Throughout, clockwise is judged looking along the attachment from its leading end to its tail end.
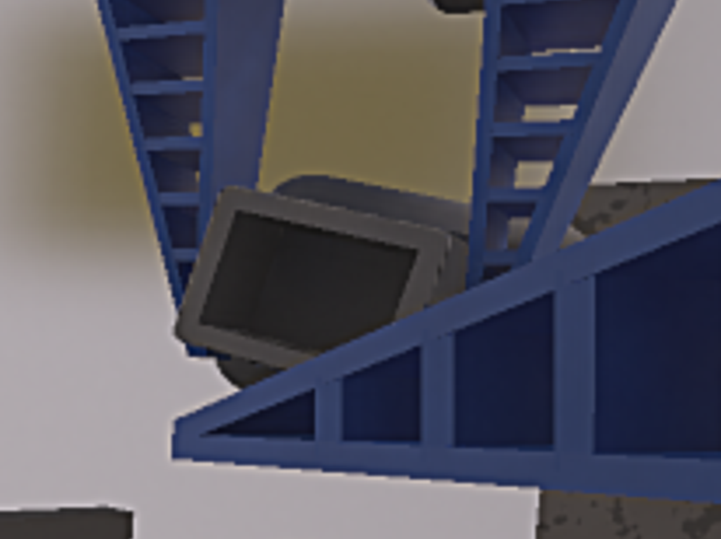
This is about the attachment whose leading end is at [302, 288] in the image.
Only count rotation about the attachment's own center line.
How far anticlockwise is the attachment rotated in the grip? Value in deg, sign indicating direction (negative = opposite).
-13.4
